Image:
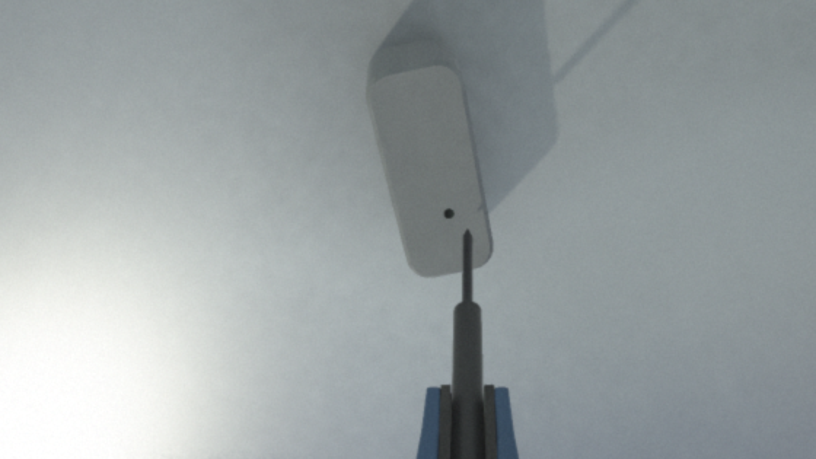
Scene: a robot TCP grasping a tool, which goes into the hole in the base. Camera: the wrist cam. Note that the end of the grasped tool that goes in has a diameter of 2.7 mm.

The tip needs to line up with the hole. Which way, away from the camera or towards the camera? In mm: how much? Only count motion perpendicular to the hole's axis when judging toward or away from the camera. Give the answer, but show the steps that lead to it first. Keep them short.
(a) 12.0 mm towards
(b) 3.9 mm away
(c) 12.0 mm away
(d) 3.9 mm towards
Tip at (467, 228), hole at (448, 213)
Gap along the axis ≈ 3.7 mm
Pushed straight in, it lands at (466, 223)
Its miss has a component of 13.1 px away from the camera
Scale that way ≈ 3.39 px/mm
Offset = 13.1 / 3.39 = 3.9 mm
Answer: d
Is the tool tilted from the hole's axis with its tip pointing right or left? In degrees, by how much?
7° right
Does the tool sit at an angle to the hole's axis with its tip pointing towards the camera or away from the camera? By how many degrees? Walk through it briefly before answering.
If it were straight, the tool would be seen about 25° from end-on
It's seen about 33° from end-on
Its rear end leans 33 - 25 = 8° away from the camera, so its tip points towards the camera
Answer: 8° towards
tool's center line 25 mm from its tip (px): (467, 285)
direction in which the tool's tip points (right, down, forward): [0.00, -0.67, 0.74]
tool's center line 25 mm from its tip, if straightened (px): (477, 271)
